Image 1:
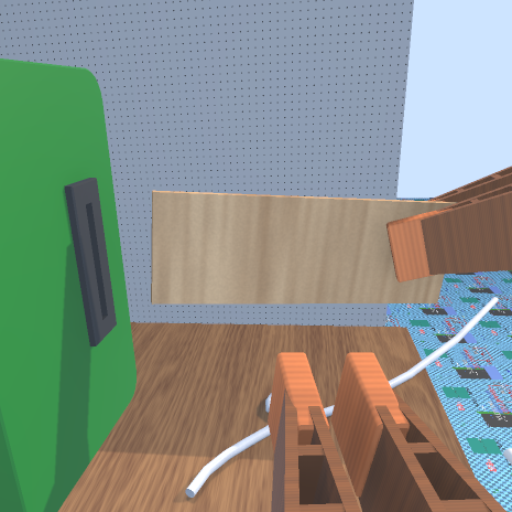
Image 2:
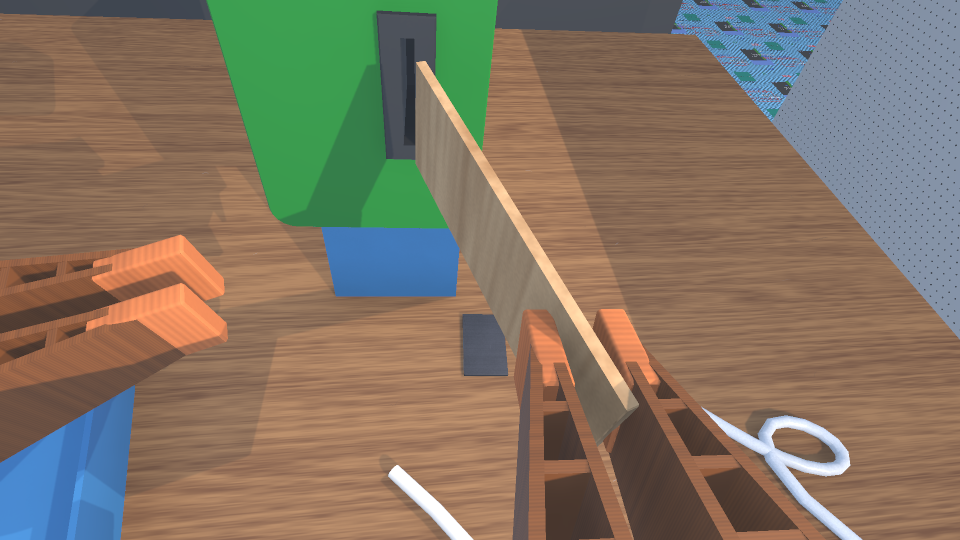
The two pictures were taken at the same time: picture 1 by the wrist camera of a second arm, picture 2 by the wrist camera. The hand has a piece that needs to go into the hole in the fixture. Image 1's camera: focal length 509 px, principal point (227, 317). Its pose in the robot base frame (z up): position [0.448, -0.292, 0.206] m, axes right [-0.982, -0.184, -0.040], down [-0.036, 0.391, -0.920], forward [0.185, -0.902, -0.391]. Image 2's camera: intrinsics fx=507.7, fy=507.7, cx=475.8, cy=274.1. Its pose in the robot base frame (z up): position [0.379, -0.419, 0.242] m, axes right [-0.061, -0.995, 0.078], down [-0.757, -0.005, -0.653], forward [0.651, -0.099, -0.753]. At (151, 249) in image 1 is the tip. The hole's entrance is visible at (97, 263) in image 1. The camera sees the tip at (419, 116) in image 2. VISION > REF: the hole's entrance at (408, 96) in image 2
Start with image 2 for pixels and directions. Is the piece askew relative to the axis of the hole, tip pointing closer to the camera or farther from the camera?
closer

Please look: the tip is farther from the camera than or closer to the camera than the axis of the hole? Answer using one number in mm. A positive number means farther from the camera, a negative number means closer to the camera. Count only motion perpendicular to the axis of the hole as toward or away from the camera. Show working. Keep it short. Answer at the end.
Image 2: tip at (419, 116), hole at (408, 96)
Image 1: tip at (151, 249), hole at (97, 263)
Let g be the gap along the axis, d the offset away from image 2's camera, and s the offset to the right in image 2
s ≈ 3.1 mm
In image 2 it looks 4.4 mm out along the axis: 0.5 g + 0.87 d - 0.02 s = 4.4
In image 1 it looks 14.0 mm out along the axis: 0.91 g + 0.11 d + 0.41 s = 14.0
Solving: g = 14.4 mm, d = -3.1 mm
So: -3.1

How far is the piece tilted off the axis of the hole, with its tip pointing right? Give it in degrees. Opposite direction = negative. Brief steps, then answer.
Tip at (419, 116)
50 mm back along its center line: (504, 268)
If it were straight, that would be at (416, 263)
The difference has a component of 91.6 px right
At about 5.07 px/mm, that's 91.6 / 5.07 = 18.1 mm
Its tail end leans asin(18.1 / 50) = 21° that way, so its tip points left
So: -21

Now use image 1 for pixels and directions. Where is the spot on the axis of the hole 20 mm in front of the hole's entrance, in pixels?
(168, 264)

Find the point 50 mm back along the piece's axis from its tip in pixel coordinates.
(328, 252)

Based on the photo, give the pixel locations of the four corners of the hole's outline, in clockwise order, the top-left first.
(85, 204), (91, 202), (107, 315), (102, 320)

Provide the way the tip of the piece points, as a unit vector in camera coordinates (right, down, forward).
[-0.98, 0.01, -0.19]

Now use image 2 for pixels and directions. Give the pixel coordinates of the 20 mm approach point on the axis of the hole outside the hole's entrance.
(406, 138)

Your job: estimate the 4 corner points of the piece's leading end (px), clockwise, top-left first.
(415, 61), (425, 60), (422, 160), (415, 162)

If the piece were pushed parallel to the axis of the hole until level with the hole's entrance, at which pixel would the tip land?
(420, 86)

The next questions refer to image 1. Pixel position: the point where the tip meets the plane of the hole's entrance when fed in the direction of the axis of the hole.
(100, 248)

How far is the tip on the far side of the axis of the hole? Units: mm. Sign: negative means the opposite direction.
2.2

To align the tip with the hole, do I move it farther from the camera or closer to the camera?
closer

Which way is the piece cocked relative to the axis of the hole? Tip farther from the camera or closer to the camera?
closer

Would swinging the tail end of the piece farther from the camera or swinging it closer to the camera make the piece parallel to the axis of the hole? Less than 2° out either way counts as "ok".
closer
